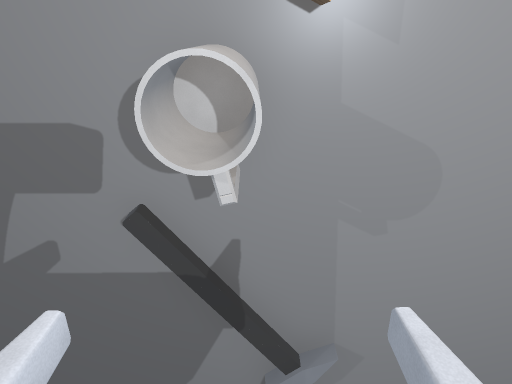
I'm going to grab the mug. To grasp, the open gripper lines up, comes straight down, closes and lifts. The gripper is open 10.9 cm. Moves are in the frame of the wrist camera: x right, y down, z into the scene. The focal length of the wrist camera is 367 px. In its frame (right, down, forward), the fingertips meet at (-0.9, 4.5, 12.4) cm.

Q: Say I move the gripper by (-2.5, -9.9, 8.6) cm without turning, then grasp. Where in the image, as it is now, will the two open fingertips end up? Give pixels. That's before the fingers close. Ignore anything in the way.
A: (102, 97) and (292, 96)

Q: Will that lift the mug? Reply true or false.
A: true

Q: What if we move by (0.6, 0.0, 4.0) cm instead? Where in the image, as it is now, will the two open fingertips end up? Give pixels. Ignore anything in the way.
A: (127, 292) and (370, 290)

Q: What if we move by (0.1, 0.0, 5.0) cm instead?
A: (124, 287) and (353, 285)
